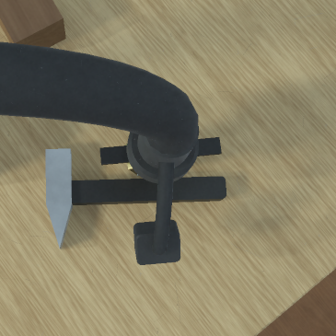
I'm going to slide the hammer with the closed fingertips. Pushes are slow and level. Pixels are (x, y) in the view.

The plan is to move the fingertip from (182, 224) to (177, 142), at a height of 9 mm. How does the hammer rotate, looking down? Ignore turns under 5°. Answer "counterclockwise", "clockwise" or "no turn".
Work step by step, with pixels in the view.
In the view, it goes mostly up.
The center of mass is at (67, 189).
The push's line passes right of the center of mass.
Pushing up, right of the center of mass, turns it counterclockwise.
Answer: counterclockwise
